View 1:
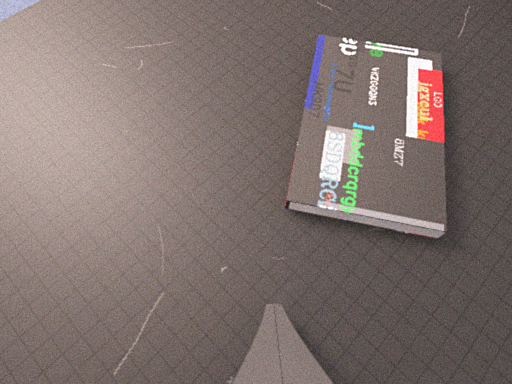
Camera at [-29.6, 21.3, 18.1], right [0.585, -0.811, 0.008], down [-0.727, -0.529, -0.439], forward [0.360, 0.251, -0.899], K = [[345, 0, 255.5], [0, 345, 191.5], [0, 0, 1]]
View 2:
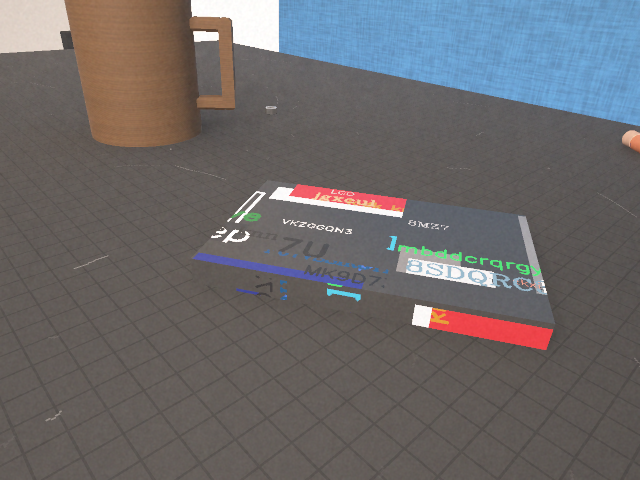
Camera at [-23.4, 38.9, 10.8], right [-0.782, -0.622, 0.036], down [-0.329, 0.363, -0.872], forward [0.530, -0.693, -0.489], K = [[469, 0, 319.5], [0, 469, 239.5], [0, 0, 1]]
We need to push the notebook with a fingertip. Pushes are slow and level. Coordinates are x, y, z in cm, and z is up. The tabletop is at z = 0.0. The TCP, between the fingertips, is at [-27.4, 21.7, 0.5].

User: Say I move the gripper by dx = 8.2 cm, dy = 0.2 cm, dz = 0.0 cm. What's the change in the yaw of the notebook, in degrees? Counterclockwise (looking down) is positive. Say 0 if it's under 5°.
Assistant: 0
